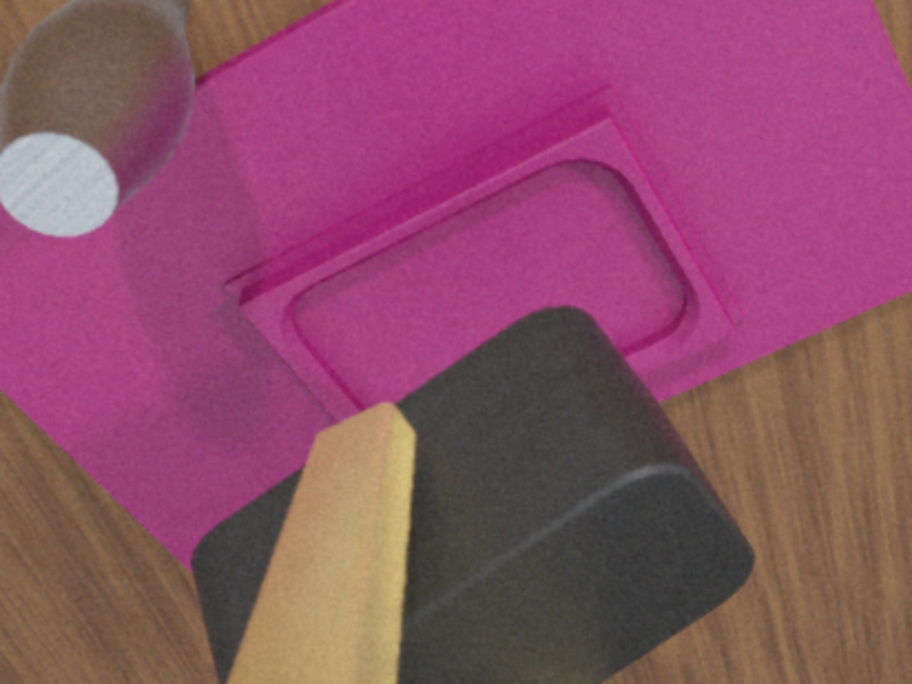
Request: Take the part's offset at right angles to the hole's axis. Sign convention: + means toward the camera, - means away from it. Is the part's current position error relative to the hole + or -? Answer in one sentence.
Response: The error is +.
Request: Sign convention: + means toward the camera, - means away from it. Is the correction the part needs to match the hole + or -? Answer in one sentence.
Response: The correction is -.
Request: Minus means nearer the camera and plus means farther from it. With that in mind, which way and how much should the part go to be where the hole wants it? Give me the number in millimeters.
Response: +10 mm
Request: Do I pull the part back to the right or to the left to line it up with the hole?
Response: right
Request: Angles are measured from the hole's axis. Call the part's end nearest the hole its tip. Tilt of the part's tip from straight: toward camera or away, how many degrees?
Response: Toward, 10°
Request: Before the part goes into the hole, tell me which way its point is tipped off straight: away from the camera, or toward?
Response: Toward
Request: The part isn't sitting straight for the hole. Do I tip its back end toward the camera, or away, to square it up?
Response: Toward
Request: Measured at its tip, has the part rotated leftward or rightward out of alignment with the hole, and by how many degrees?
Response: Leftward, 19°
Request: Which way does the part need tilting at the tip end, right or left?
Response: Right
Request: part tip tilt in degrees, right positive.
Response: -19
